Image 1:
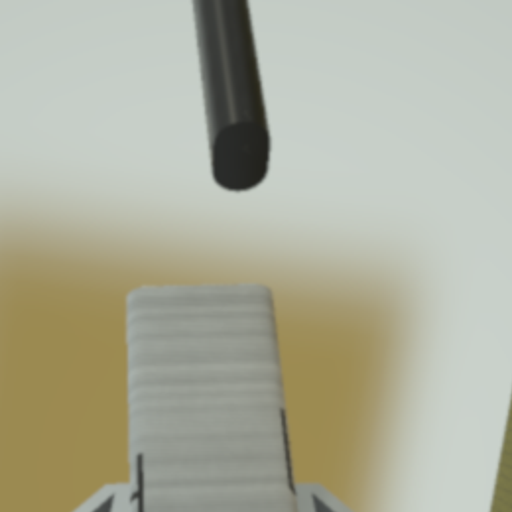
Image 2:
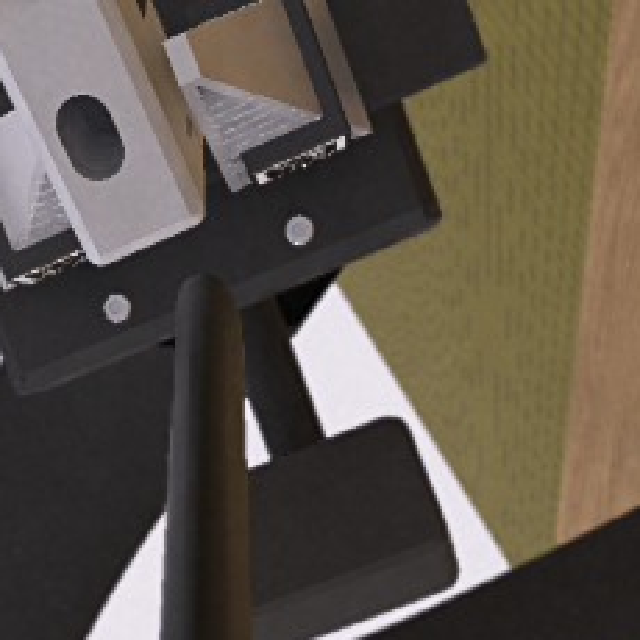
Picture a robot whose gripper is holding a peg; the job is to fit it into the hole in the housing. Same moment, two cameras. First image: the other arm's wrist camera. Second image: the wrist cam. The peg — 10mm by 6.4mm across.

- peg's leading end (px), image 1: [241, 157]
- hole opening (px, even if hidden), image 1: [189, 361]
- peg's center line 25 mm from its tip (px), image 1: [221, 18]
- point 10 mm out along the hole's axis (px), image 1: [186, 300]
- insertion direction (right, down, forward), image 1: [0.06, 0.84, -0.54]
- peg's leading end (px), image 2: [209, 312]
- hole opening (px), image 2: [90, 138]
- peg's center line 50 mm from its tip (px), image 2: [208, 519]
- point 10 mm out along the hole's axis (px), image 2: [85, 161]
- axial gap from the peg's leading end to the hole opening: 10.9 mm
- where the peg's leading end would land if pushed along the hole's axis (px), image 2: [208, 281]
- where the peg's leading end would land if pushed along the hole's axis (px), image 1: [248, 227]

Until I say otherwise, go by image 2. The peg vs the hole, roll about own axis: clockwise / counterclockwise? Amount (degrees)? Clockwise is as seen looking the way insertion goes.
counterclockwise, 1°

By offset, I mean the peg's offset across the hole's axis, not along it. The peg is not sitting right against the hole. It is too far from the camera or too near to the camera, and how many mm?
Too far from the camera, by 16.6 mm.

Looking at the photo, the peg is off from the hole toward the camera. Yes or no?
No

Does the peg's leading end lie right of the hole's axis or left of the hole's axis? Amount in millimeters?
right, 16.0 mm

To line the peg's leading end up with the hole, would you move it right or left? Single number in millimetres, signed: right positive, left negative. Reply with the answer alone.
-16.0

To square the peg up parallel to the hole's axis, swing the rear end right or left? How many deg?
right, 1°

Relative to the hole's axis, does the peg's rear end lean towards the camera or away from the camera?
away

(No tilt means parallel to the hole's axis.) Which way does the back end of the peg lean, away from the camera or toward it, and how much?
Away from the camera, 2 degrees.

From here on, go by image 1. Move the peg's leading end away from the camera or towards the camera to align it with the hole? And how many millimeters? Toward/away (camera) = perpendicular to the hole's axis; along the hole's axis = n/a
away, 21.6 mm

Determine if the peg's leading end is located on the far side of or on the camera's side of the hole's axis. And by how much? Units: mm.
camera's side, 21.6 mm
